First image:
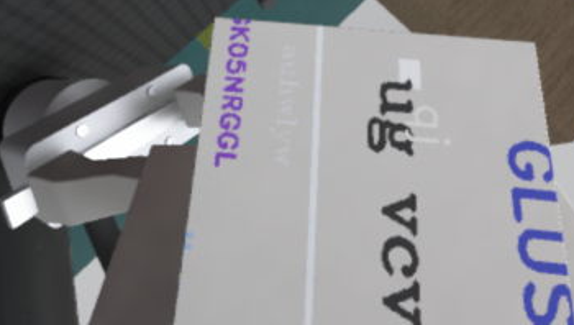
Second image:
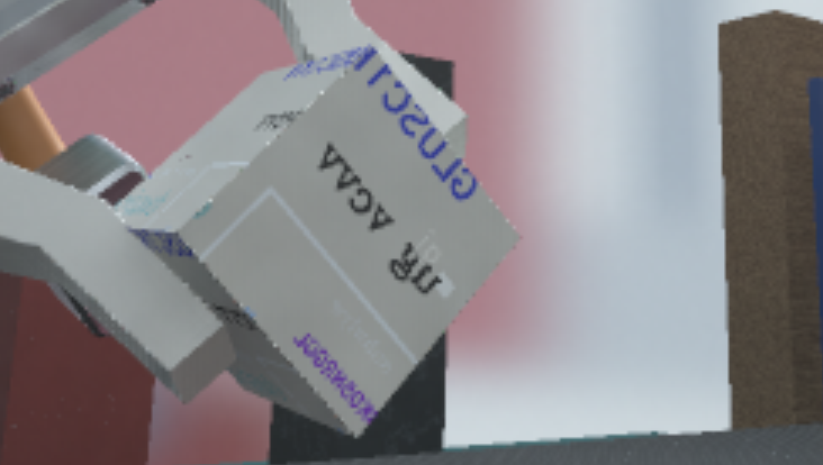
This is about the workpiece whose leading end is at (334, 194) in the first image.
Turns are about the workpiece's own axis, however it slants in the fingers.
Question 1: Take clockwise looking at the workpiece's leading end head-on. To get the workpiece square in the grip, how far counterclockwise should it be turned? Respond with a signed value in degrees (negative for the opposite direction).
-5
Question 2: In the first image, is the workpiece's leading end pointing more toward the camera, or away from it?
Away
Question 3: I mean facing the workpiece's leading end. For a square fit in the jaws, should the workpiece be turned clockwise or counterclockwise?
Clockwise
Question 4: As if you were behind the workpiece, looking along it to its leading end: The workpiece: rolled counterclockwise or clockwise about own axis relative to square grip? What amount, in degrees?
5° clockwise
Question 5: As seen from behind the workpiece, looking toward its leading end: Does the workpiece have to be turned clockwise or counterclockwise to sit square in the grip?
Counterclockwise
